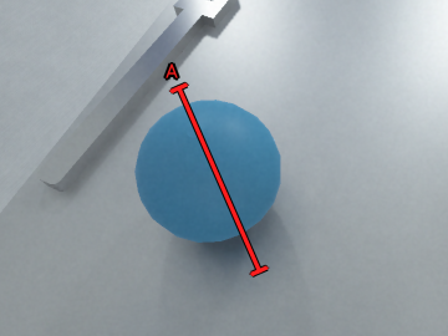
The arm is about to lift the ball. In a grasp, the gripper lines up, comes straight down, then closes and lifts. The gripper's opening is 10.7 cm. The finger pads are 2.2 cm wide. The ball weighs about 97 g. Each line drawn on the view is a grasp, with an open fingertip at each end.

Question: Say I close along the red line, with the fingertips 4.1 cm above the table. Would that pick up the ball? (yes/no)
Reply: yes
